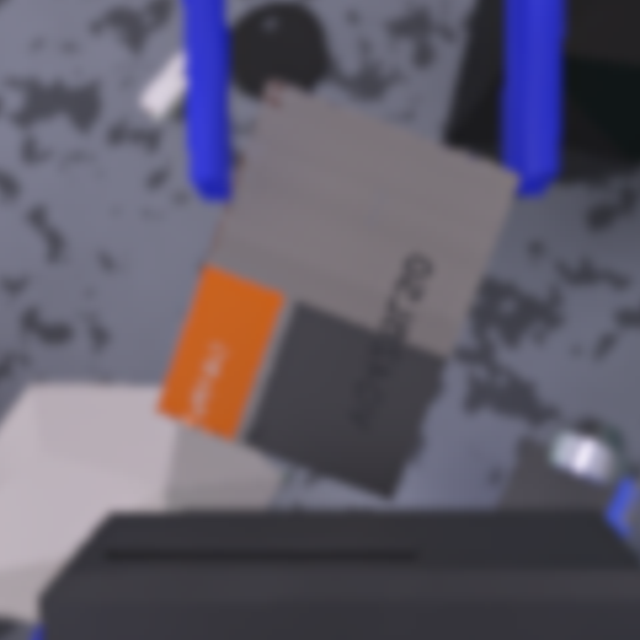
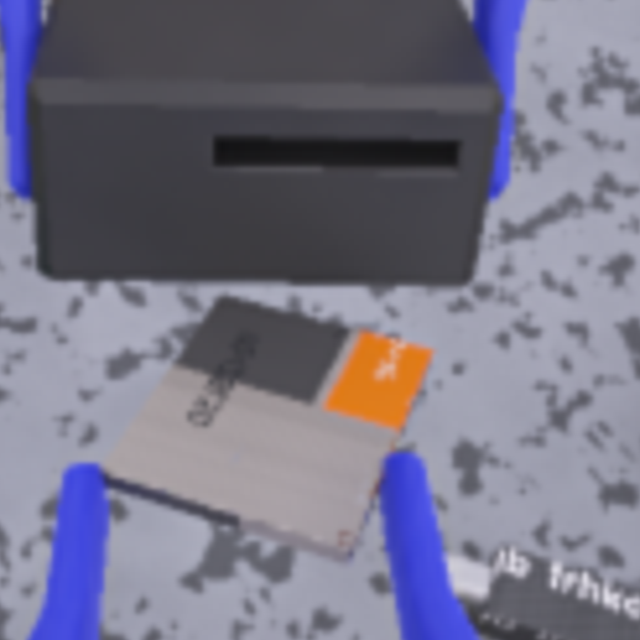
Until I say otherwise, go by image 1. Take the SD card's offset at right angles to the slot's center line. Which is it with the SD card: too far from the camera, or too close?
Too far from the camera, 19 mm.
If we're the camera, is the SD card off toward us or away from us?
away from us
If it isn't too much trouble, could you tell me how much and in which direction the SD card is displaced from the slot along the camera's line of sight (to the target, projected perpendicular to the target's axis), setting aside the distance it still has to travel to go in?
19 mm away from the camera
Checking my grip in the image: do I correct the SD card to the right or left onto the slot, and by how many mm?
Left, 2 mm
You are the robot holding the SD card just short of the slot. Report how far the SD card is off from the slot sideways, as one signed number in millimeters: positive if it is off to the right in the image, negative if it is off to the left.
+2 mm
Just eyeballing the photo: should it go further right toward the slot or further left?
It should go further left.
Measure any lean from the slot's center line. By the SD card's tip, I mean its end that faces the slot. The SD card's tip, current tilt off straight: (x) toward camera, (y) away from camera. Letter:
y
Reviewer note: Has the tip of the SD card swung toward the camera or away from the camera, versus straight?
The tip has swung 2.5° away from the camera.
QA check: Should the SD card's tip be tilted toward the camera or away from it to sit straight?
The tip should be tilted 2.5° toward the camera.
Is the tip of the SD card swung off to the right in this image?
No.
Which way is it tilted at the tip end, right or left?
left
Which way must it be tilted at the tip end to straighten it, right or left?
right
